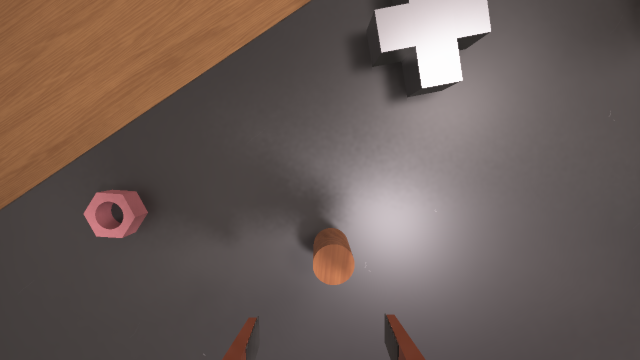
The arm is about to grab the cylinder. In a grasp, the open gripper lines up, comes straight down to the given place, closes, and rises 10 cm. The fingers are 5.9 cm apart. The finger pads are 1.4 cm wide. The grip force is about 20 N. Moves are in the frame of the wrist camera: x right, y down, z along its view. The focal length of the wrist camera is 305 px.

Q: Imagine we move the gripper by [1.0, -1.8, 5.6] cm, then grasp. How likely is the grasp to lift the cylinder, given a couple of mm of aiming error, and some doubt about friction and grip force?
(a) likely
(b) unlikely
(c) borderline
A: c

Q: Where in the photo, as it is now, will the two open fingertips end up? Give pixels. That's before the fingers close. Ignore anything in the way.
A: [291, 260] and [381, 258]

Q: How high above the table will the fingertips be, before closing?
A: 4.0 cm

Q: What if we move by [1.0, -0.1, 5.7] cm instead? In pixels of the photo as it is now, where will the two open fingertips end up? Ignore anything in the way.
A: [291, 285] and [381, 283]
